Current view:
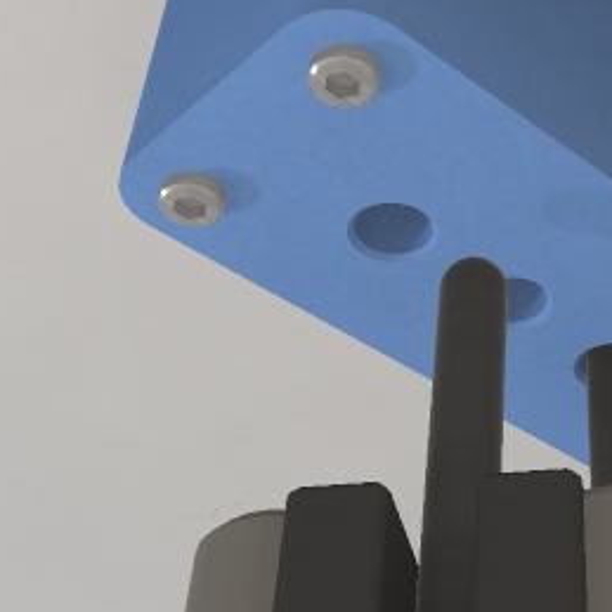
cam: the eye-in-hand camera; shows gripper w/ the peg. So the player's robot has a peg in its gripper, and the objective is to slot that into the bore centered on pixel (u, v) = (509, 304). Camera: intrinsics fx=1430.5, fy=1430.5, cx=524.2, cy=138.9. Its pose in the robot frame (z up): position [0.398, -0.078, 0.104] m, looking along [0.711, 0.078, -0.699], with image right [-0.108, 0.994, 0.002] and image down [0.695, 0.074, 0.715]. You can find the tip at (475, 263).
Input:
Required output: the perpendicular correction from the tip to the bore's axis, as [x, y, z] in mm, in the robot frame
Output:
[12.9, 3.8, 0.0]
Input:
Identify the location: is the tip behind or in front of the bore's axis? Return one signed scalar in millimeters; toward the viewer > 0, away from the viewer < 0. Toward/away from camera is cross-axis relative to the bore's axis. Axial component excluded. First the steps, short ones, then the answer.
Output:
Tip at (475, 263), bore at (509, 304)
Gap along the axis ≈ 6.5 mm
Pushed straight in, it lands at (477, 197)
Its miss has a component of 106.1 px toward the viewer
Scale that way ≈ 8.07 px/mm
Offset = 106.1 / 8.07 = 13.1 mm
So: 13.1
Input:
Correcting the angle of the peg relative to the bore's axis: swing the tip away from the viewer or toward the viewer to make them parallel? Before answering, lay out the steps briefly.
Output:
If it were straight, the peg would be seen about 51° from end-on
It's seen about 53° from end-on
Its rear end leans 53 - 51 = 2° away from the viewer, so its tip points toward the viewer
So: away
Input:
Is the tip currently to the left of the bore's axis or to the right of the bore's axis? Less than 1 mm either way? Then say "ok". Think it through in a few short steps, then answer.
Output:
Tip at (475, 263), bore at (509, 304)
Gap along the axis ≈ 6.5 mm
Pushed straight in, it lands at (477, 197)
Its miss has a component of 34.5 px to the left
Scale that way ≈ 12.57 px/mm
Offset = 34.5 / 12.57 = 2.7 mm
So: left
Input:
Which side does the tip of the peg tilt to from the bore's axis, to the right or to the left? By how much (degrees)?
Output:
1° right
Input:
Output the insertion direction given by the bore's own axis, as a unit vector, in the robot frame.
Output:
[0.00, 0.00, -1.00]
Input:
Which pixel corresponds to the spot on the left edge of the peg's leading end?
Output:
(459, 263)
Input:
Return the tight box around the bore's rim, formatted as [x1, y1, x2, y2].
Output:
[472, 281, 546, 326]
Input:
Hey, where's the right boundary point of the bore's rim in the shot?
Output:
(547, 305)
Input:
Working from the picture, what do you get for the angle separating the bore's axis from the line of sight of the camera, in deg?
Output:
52
